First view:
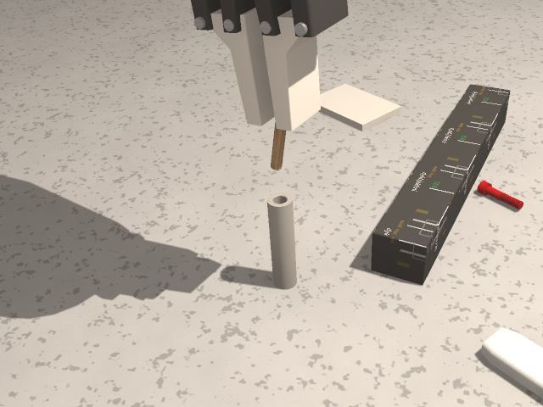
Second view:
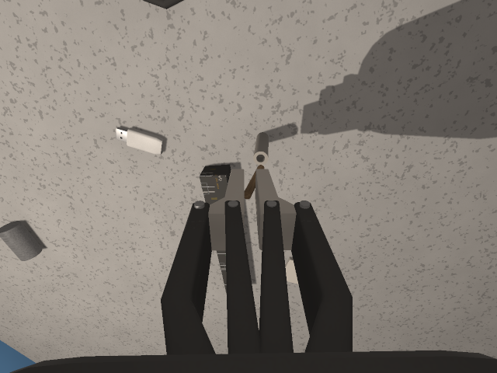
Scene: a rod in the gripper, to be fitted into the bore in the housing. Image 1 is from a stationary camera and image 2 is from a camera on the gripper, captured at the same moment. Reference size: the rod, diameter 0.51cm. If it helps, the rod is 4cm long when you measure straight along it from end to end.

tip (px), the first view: (276, 166)
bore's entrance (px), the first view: (279, 199)
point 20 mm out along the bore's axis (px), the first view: (277, 162)
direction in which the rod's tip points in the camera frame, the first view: [-0.08, 0.76, 0.65]
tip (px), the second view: (260, 167)
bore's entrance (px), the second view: (260, 158)
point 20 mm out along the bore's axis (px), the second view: (259, 169)
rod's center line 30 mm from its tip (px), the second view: (250, 187)
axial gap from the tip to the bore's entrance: 17.4 mm
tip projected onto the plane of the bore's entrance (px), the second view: (261, 158)
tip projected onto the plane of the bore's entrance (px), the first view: (278, 198)
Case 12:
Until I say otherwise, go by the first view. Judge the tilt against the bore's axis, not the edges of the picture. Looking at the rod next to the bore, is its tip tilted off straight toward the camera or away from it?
Its tip is tilted off away from the camera.
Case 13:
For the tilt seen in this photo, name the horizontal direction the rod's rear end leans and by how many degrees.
Right, 8°
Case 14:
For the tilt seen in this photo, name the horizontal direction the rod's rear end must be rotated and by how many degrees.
Left, 8°
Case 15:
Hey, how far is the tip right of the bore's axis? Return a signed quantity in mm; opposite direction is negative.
-0.7
